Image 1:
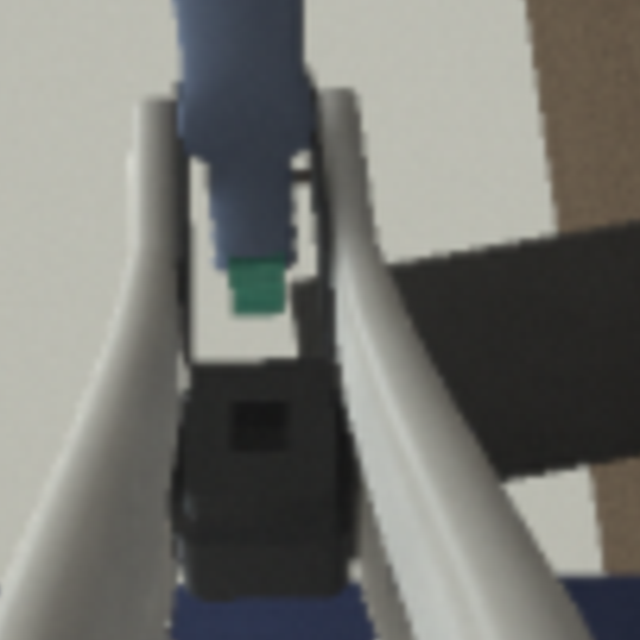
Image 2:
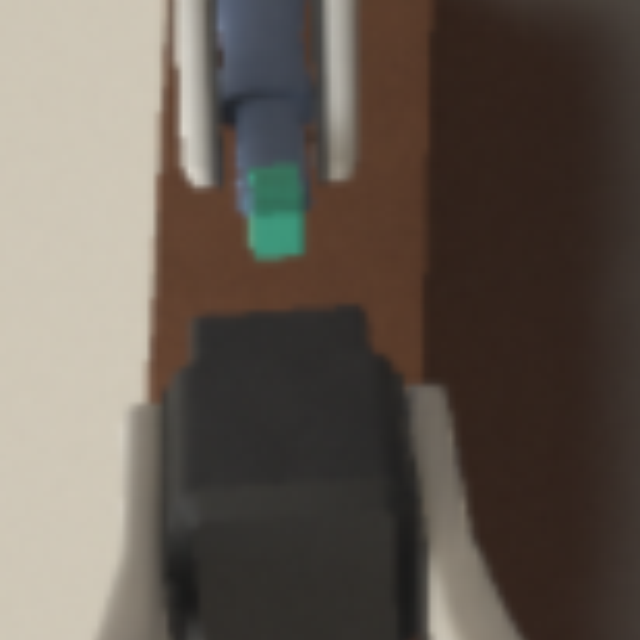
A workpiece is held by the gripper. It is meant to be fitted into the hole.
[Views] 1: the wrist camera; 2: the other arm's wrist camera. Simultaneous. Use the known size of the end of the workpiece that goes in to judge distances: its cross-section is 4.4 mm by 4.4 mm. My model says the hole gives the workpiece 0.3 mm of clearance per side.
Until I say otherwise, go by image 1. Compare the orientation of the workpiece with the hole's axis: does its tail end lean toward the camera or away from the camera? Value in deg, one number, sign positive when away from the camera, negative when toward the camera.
1
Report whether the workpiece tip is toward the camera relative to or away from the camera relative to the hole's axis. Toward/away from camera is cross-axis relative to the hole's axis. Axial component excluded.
away
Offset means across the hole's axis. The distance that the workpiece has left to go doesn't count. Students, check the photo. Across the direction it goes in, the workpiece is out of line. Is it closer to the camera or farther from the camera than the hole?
Farther
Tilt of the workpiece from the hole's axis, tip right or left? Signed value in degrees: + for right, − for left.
0
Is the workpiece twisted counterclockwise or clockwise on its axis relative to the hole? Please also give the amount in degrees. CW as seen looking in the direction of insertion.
Unclear from this view: somewhere between 25 deg clockwise and 8 deg counterclockwise. I'd look again from closer, or from another side.
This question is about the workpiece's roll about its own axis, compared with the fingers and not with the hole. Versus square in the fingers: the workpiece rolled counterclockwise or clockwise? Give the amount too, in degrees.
Can't tell exactly from this view: probably between 7 deg clockwise and 26 deg counterclockwise. A closer look or another angle would help.
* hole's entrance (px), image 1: [259, 425]
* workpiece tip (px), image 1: [258, 293]
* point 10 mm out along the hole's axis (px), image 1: [256, 376]
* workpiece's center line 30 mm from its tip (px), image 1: [243, 81]
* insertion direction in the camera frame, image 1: [0.02, 0.55, 0.83]
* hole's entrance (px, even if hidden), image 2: [282, 381]
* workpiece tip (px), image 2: [278, 236]
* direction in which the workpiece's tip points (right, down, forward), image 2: [0.04, 0.60, -0.80]
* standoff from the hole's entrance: 22.9 mm
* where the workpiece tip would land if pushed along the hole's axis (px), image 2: [289, 392]
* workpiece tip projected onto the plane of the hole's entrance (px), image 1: [265, 414]
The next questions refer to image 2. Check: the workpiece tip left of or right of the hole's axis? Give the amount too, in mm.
right, 0.5 mm
